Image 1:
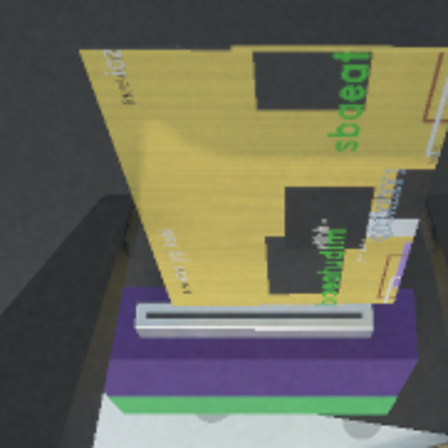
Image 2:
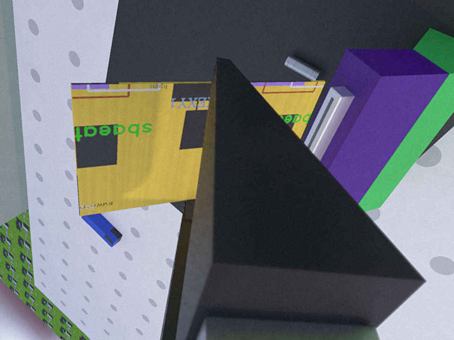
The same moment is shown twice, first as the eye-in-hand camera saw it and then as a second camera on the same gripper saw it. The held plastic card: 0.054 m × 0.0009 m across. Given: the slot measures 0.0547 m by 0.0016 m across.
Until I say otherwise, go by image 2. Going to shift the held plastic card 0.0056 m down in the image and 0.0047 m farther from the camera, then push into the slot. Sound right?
Not yet. Tilt the held plastic card's rear end 2° down in the image and 2° closer to the camera, pivoting on its tip. Then make that move, and push it straight in.
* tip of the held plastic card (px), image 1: [284, 303]
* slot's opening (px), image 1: [255, 315]
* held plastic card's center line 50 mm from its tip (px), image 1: [281, 191]
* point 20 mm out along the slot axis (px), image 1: [252, 284]
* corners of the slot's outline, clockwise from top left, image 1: [149, 311], [360, 312], [360, 318], [148, 317]
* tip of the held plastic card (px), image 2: [299, 139]
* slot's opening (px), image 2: [306, 151]
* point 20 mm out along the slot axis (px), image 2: [267, 157]
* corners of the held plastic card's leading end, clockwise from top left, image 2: [323, 83], [324, 85], [281, 183], [280, 182]
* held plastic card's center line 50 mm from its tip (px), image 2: [184, 149]
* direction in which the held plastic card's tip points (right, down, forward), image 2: [0.90, -0.11, 0.42]
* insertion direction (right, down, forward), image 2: [0.88, -0.15, 0.46]
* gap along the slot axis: 0.0064 m
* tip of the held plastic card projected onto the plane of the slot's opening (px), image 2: [311, 137]
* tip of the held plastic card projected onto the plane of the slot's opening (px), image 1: [284, 312]
